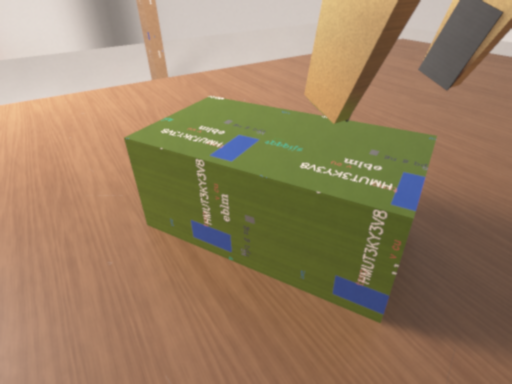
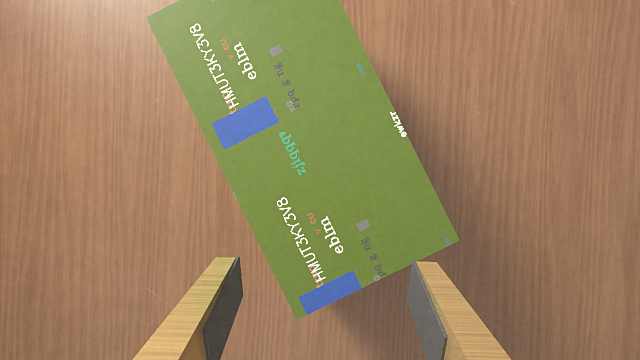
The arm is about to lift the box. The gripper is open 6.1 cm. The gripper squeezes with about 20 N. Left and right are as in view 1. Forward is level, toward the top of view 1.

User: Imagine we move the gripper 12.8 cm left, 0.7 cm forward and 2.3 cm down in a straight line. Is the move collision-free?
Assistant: Yes
